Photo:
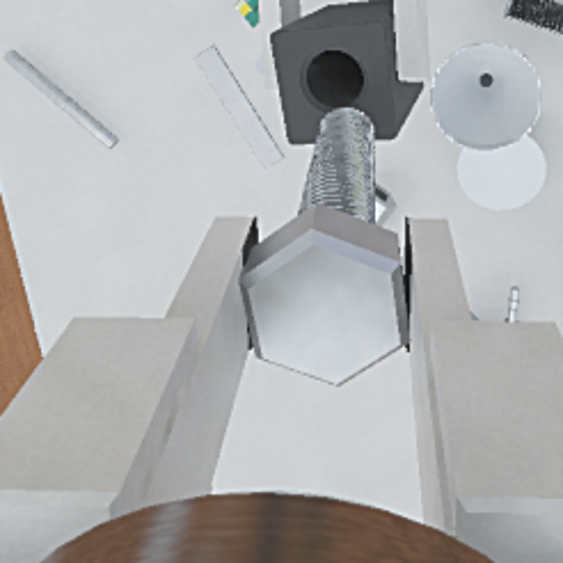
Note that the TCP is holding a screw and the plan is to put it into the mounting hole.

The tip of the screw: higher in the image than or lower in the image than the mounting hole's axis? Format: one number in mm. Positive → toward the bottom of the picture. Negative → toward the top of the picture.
16.4
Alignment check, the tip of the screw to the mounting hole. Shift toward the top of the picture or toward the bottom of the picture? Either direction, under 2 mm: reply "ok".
up
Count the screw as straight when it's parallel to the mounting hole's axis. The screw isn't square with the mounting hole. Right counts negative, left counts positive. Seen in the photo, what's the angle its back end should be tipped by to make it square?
11.9°
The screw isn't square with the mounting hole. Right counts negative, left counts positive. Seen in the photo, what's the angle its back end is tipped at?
-11.9°
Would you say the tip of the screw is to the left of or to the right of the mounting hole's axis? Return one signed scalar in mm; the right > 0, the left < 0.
6.7
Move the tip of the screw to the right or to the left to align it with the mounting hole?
left
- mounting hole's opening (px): (333, 80)
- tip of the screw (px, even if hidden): (346, 133)
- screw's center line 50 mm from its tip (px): (339, 189)
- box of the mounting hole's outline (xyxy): [304, 50, 362, 109]
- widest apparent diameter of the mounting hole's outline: 60 px
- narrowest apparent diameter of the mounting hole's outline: 56 px
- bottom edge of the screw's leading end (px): (346, 157)
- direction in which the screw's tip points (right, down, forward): [0.02, -0.35, 0.94]
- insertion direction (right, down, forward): [0.23, -0.34, 0.91]
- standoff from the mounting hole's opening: 8.5 mm
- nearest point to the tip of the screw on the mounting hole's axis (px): (326, 86)
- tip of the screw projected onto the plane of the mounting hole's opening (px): (352, 126)
